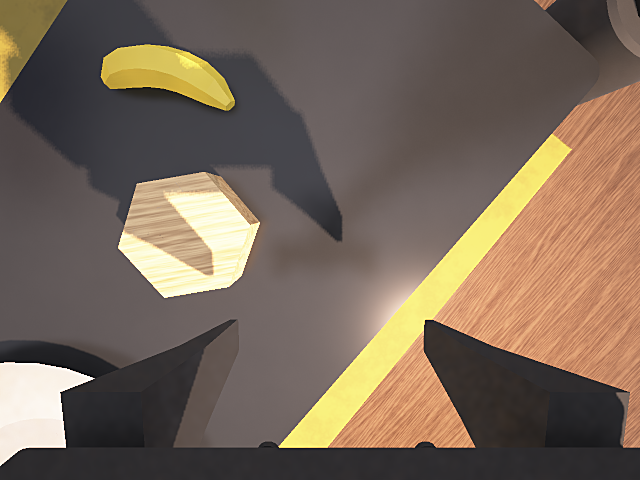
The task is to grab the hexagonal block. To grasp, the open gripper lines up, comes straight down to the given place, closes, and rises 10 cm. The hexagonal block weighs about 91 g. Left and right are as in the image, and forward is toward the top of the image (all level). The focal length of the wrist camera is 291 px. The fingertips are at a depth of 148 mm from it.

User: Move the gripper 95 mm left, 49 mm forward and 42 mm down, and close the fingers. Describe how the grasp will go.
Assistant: The fingers miss it, and close on air.

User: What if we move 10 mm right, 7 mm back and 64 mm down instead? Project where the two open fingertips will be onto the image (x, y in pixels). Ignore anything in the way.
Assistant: [277, 305] and [406, 305]

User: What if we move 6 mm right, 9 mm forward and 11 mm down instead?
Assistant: [253, 310] and [427, 310]

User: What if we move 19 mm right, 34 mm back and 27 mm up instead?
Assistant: [267, 437] and [485, 437]

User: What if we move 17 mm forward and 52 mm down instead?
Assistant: [259, 277] and [397, 277]

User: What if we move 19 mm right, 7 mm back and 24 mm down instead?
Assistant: [282, 327] and [440, 327]

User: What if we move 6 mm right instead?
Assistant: [250, 333] and [435, 333]
